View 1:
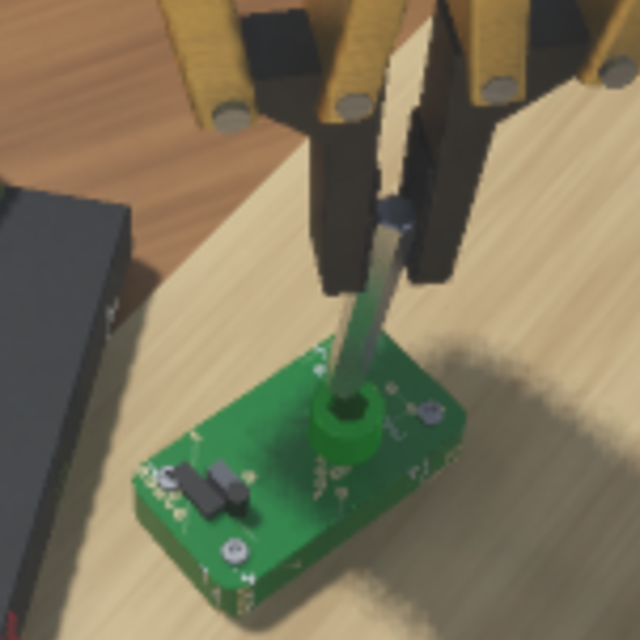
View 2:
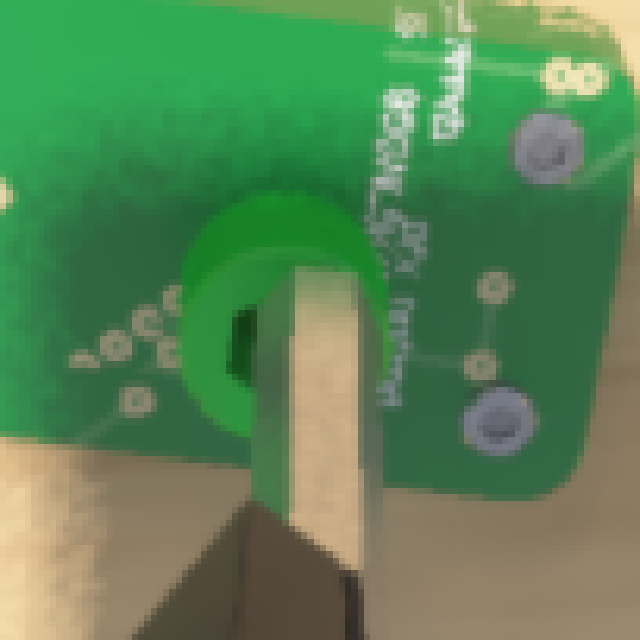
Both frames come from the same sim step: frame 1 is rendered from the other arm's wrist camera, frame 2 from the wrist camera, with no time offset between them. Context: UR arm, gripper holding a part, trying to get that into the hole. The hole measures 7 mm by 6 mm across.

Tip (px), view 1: (342,382)

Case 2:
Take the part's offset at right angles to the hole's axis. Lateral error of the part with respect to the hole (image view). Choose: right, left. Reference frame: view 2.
Right

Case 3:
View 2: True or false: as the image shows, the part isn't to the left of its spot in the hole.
True

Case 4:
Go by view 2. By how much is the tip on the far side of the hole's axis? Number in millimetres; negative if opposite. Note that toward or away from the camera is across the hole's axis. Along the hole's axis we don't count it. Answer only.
-3

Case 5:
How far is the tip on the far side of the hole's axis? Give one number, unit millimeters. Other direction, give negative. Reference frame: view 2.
-3

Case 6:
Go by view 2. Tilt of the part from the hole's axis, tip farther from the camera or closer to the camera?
Closer
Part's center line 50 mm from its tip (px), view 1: (394,217)
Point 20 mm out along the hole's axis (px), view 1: (356,335)
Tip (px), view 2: (317,313)
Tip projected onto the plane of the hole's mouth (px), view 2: (316,301)

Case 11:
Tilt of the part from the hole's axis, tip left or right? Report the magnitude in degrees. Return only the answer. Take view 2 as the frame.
Right, 1 deg

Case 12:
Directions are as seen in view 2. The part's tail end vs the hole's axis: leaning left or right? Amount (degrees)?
Left, 1 deg
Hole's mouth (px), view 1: (347,405)
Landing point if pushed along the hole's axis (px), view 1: (341,388)
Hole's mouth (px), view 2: (284,349)
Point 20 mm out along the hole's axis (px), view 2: (288,507)
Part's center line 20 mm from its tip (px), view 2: (316,512)

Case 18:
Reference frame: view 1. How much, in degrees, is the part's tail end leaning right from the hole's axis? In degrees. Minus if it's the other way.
+5

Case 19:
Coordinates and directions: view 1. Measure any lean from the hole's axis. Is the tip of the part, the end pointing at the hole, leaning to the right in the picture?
No
